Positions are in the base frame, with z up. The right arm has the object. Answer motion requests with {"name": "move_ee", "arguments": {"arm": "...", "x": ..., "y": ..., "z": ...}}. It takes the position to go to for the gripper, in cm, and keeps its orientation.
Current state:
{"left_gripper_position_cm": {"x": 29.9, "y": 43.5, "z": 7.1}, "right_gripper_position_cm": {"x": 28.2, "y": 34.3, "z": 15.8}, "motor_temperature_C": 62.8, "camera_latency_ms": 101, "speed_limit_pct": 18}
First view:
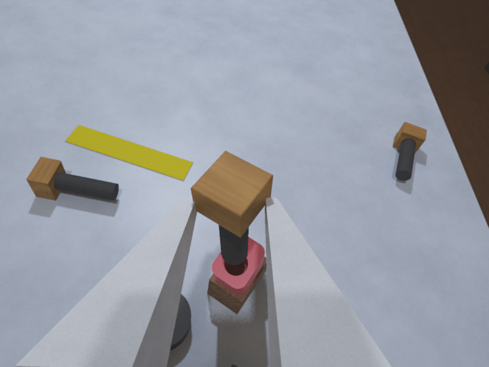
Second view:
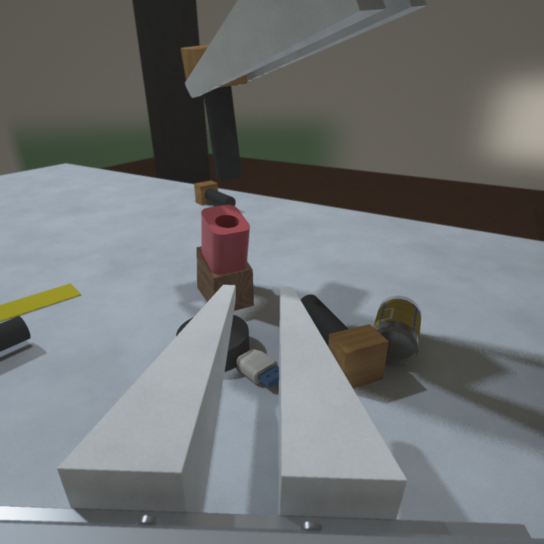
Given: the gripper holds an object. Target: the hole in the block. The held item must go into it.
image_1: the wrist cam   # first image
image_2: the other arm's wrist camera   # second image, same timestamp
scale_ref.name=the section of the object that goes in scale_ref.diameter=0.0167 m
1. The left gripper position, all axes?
{"x": 29.9, "y": 43.5, "z": 7.1}

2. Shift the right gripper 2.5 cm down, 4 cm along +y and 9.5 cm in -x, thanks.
{"name": "move_ee", "arguments": {"arm": "right", "x": 18.7, "y": 38.3, "z": 13.3}}
